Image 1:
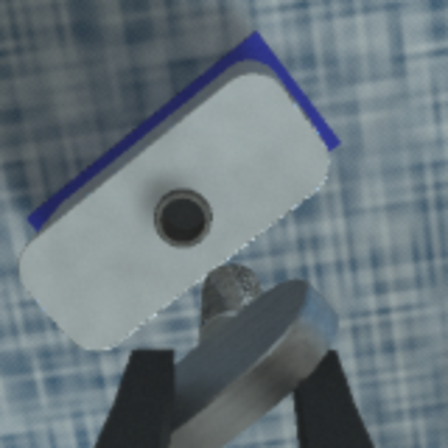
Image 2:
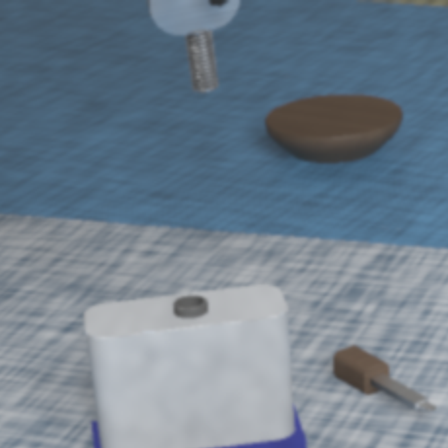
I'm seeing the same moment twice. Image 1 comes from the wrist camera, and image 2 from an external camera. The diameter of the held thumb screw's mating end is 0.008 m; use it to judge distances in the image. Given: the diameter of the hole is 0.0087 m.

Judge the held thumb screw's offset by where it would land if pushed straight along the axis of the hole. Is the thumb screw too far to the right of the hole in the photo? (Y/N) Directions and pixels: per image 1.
Y
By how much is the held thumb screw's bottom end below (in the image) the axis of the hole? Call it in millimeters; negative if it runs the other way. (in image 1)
-4
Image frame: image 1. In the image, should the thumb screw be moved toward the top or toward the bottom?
Bottom
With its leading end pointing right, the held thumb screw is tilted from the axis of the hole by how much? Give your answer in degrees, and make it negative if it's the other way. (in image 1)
-0.1
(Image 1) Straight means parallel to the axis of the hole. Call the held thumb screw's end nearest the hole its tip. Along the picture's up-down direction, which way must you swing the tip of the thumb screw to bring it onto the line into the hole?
Downward
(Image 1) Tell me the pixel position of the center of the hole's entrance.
x=182, y=220
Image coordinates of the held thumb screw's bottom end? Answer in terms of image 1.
x=232, y=290
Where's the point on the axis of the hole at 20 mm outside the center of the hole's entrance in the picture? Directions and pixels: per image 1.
x=177, y=243
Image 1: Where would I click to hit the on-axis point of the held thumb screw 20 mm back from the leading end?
x=231, y=351
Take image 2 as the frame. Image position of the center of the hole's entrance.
x=190, y=301
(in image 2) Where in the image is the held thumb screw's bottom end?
x=205, y=87
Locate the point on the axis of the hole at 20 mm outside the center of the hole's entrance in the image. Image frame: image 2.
x=184, y=241
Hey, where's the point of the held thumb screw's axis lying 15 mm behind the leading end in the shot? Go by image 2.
x=198, y=36
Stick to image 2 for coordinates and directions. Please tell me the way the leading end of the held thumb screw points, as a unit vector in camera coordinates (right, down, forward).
[0.12, 0.79, 0.60]
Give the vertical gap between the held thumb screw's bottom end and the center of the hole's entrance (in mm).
67
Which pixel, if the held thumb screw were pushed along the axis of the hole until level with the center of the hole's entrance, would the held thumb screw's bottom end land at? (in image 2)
x=223, y=301
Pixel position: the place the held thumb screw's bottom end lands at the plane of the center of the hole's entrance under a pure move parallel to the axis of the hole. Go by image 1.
x=233, y=199
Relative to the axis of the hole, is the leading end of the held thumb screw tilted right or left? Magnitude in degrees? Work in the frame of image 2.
2.8 degrees right
